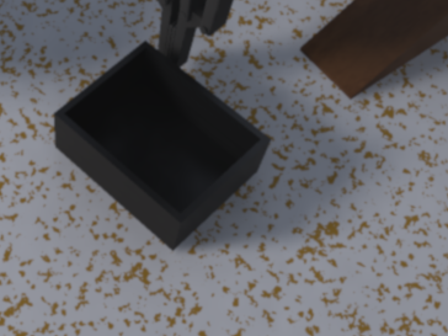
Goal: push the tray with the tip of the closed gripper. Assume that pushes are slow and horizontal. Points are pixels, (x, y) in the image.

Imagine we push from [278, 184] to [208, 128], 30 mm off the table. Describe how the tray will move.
It slides, and turns counterclockwise by about 15° (seen from above).
